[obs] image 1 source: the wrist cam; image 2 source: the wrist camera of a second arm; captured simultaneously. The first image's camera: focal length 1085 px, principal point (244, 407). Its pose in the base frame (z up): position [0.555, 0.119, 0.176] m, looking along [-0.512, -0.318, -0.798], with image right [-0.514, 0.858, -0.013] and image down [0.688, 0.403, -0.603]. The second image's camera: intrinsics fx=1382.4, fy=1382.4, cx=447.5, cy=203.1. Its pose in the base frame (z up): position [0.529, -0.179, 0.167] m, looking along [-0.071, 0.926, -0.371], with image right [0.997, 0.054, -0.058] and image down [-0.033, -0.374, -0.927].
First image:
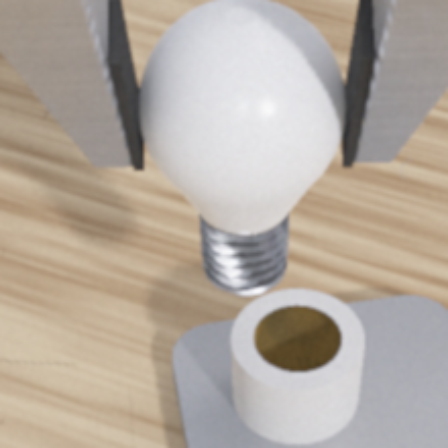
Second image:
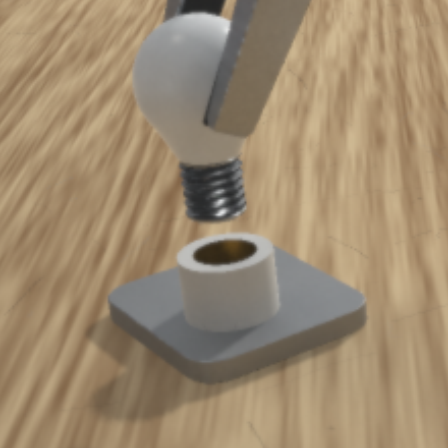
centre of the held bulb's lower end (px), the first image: (245, 266)
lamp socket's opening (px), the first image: (297, 338)
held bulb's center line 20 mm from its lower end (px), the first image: (243, 151)
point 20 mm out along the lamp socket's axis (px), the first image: (301, 237)
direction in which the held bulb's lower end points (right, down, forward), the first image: [0.01, 0.60, 0.80]
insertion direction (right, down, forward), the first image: [0.01, 0.60, 0.80]
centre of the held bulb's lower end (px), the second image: (216, 212)
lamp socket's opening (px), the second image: (225, 252)
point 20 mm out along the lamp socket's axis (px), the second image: (213, 158)
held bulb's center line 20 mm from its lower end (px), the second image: (203, 113)
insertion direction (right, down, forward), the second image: [0.06, 0.93, 0.37]
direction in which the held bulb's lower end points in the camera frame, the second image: [0.06, 0.93, 0.37]
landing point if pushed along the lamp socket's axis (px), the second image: (223, 268)
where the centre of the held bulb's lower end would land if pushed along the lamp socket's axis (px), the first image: (246, 323)

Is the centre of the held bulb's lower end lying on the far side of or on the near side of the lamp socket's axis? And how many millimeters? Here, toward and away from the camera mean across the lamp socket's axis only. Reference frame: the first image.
far side, 3 mm

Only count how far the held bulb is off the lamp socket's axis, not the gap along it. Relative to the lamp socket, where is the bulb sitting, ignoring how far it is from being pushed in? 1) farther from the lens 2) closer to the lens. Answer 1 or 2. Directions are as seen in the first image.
1

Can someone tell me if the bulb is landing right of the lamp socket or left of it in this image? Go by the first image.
It's landing left of it.

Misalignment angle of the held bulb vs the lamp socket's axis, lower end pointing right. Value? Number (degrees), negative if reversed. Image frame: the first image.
0

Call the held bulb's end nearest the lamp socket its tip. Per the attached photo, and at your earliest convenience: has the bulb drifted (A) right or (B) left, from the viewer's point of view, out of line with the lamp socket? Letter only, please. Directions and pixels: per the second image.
B
